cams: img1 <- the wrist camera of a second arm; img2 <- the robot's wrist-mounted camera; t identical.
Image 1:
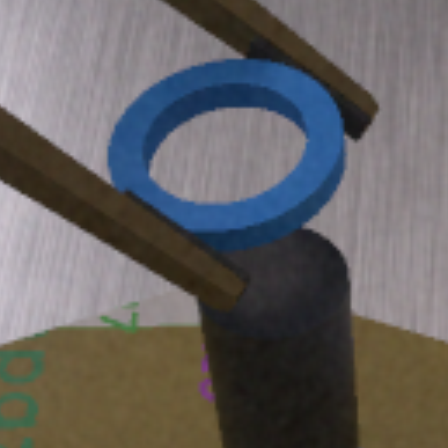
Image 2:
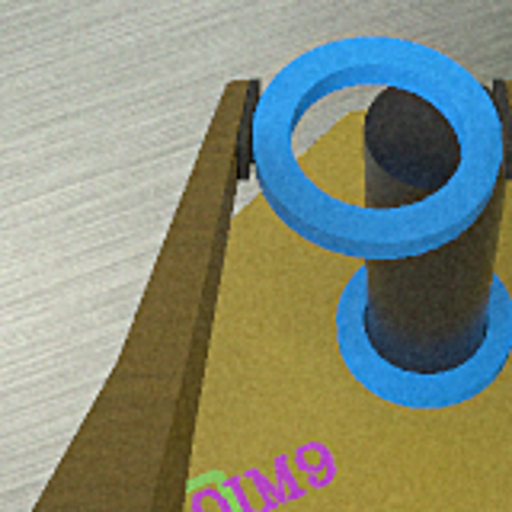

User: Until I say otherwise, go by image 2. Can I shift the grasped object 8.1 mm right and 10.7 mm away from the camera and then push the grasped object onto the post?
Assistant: Not yet. Swing the grasped object's top 4° left and 3° away from the camera, pivoting on its leading end. Then make that move, and guide it straight on.
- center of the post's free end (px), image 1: (272, 279)
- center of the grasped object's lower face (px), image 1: (230, 165)
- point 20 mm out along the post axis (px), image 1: (258, 165)
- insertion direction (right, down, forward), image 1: [0.00, 0.53, 0.85]
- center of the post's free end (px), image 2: (438, 128)
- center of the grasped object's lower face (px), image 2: (375, 152)
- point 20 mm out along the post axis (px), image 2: (445, 28)
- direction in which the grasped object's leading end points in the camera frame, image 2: [-0.06, 0.64, 0.77]
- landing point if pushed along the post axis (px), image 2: (376, 191)
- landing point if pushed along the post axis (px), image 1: (236, 212)
